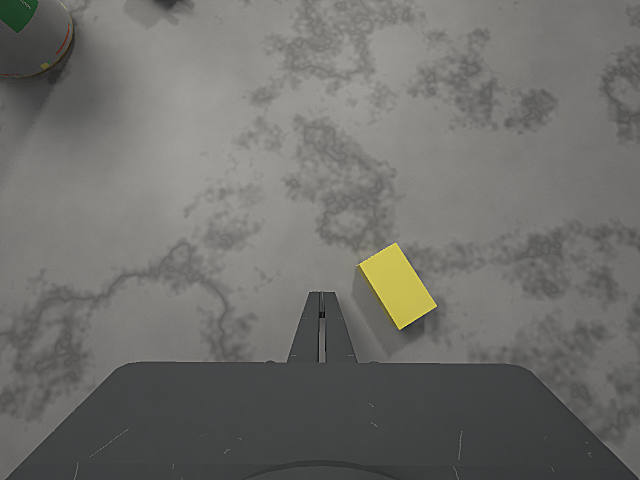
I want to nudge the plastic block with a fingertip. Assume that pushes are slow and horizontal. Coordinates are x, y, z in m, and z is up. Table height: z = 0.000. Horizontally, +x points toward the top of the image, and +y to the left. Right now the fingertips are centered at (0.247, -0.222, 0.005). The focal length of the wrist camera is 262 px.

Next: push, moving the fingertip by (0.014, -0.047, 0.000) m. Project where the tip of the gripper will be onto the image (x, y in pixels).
(395, 272)

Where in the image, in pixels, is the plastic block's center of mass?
(393, 284)

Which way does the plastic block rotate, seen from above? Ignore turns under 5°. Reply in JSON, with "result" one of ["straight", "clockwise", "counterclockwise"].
{"result": "clockwise"}

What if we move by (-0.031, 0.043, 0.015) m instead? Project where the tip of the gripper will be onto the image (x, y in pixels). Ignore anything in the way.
(245, 350)

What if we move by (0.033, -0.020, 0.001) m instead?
(352, 242)
